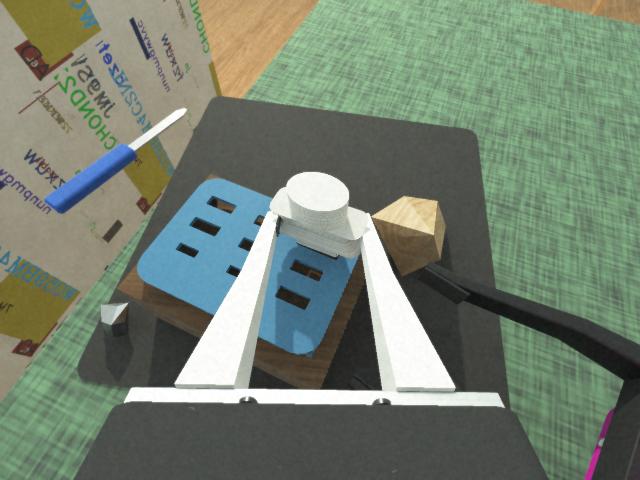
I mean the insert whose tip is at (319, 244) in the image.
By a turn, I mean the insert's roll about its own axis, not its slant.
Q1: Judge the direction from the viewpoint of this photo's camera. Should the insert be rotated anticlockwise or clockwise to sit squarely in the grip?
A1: Anticlockwise
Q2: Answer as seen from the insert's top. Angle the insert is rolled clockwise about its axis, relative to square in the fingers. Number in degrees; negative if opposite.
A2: 24
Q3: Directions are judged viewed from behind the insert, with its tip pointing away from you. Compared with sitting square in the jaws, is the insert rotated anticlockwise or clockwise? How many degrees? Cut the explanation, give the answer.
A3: 24° clockwise
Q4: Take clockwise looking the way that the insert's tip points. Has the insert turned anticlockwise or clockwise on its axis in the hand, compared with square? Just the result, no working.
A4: Clockwise
